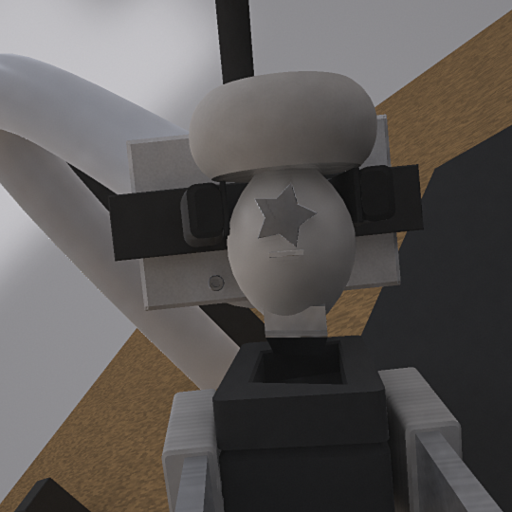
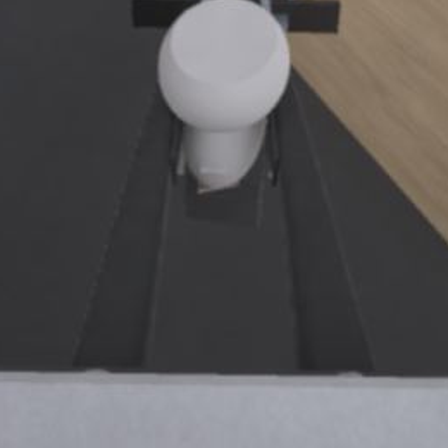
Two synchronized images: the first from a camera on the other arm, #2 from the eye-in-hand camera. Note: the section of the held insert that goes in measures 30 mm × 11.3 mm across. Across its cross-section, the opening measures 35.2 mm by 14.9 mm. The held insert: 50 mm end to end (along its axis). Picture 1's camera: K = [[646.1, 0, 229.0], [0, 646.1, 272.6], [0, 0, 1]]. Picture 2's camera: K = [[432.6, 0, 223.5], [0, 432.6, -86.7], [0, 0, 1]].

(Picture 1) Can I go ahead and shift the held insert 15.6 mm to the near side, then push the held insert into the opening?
Yes. It's already straight, so go ahead.
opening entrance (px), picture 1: (299, 361)
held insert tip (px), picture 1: (299, 344)
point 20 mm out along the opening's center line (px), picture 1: (289, 249)
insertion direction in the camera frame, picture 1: [0.10, 0.99, 0.07]
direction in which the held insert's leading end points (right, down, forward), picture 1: [0.09, 0.99, 0.07]
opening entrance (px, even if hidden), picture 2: (231, 117)
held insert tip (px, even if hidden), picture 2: (225, 157)
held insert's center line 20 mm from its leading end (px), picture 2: (225, 112)
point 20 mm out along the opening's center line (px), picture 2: (231, 75)
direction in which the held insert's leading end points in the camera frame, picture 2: [0.01, 0.91, 0.41]
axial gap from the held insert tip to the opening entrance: 0.2 mm
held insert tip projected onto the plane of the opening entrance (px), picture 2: (225, 157)
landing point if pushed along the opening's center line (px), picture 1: (299, 345)
